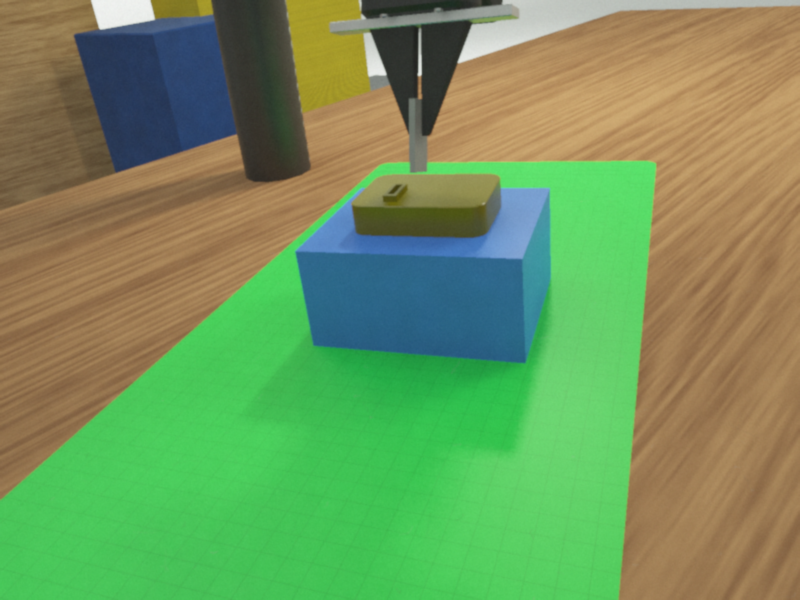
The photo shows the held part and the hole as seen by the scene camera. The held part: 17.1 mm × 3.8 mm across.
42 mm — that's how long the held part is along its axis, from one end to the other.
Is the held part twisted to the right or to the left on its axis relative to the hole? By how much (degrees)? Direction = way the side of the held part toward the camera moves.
left, 8°
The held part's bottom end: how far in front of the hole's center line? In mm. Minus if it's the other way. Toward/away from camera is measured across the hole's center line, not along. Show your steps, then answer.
Tip at (418, 172), hole at (395, 189)
Gap along the axis ≈ 9.2 mm
Pushed straight in, it lands at (419, 186)
Its miss has a component of 0.5 px toward the viewer
Scale that way ≈ 0.52 px/mm
Offset = 0.5 / 0.52 = 1.0 mm
So: 1.0
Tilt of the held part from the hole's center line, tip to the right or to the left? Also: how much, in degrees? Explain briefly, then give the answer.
Tip at (418, 172)
30 mm back along its center line: (418, 121)
If it were straight, that would be at (413, 122)
The difference has a component of 5.4 px to the right
At about 1.7 px/mm, that's 5.4 / 1.7 = 3.2 mm
Its tail end leans asin(3.2 / 30) = 6° that way, so its tip points to the left
So: left, 6°
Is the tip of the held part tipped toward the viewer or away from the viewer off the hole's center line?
toward
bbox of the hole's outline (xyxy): [387, 184, 402, 194]
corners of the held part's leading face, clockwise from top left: (409, 172), (421, 171), (427, 171), (415, 172)
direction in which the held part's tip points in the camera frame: [0.01, 0.98, 0.21]
